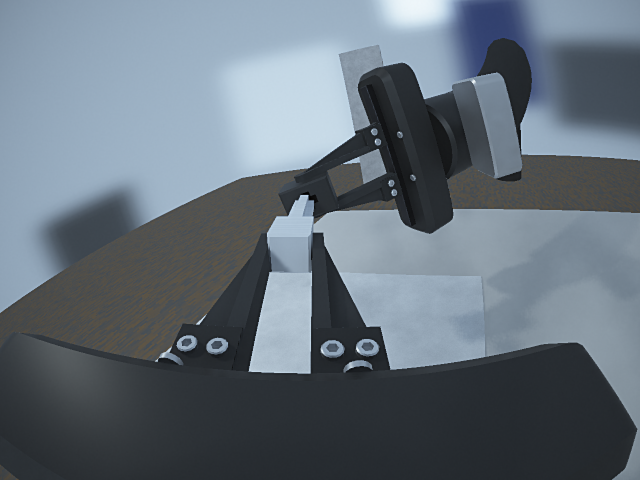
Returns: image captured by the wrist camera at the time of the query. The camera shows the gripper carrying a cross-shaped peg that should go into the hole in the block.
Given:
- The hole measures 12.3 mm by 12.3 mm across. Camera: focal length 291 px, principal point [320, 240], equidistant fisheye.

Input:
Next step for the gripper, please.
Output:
Turn the cross-shaped peg 21 degrees counterclockwise, as seen from its back end. Move the cross-shaped peg 1.7 mm right and 1.6 mm toward the camera. Then push it straight in.
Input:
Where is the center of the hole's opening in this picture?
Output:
[308, 201]
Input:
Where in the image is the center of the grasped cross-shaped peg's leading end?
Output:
[304, 204]
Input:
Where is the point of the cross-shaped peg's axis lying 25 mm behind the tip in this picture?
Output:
[301, 215]
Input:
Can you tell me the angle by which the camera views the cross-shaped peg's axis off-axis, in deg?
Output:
15
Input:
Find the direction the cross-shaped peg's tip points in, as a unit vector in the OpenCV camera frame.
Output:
[0.02, -0.36, 0.93]
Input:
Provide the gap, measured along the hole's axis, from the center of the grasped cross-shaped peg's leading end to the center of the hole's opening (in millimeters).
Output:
2.8
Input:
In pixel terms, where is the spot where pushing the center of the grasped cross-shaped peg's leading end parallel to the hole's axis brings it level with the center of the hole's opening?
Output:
[304, 203]
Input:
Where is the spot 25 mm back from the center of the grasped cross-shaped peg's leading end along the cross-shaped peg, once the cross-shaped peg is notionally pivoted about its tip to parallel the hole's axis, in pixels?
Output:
[301, 216]
